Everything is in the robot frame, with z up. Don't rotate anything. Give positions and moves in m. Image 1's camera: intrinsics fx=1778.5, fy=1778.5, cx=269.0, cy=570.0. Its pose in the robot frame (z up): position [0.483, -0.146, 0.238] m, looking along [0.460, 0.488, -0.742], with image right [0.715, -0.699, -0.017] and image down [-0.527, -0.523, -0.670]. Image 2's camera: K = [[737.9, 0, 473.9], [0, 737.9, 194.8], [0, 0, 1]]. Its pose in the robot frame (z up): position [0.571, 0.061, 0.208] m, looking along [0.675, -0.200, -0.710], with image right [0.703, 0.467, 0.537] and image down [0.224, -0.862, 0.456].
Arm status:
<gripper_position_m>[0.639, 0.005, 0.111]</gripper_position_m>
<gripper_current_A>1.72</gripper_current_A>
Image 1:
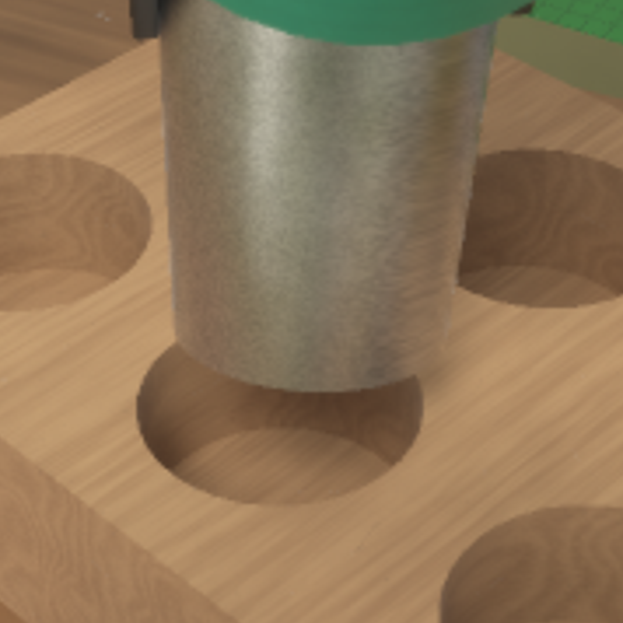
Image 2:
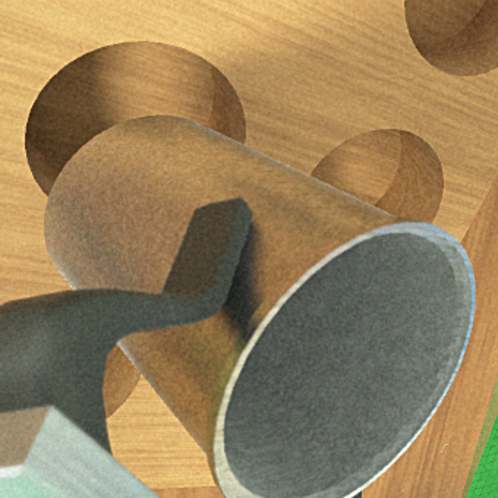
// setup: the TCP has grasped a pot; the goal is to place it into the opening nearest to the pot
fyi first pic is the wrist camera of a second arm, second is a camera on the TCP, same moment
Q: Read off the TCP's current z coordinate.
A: 0.111 m
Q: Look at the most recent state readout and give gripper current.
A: 1.72 A
